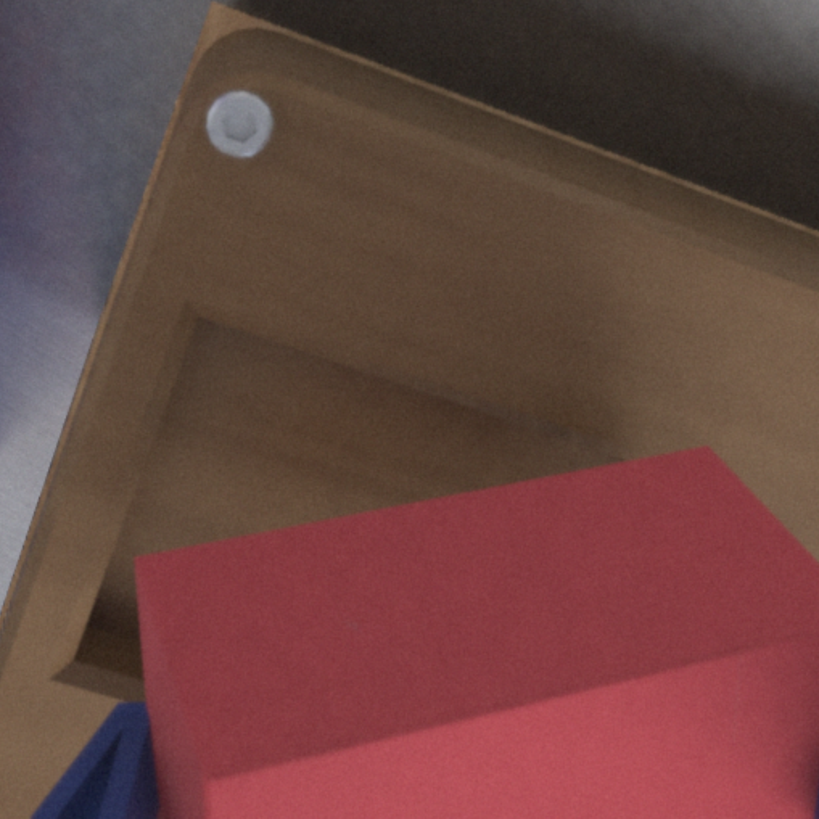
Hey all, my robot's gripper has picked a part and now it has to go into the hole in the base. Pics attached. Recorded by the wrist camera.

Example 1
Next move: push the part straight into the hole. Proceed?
Not yet. Tilt the part's rear end 12 deg left and 14 deg towards the camera, pivoting on its leading end. Twist it 23 deg clockwise, as seen from its rear end. Shift the part 2.4 mm left and 1.5 mm towards the camera. Then guide it straight in.
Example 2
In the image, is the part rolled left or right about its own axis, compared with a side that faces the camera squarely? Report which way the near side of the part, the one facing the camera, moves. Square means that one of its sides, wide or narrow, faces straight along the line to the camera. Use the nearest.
right
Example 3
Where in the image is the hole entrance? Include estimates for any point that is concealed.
(389, 582)
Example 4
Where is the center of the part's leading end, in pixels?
(428, 660)
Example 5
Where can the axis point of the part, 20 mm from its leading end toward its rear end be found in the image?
(506, 805)
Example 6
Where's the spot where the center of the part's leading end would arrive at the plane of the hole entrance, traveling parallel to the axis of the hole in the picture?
(412, 589)
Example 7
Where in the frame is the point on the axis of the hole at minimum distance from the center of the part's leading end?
(402, 652)
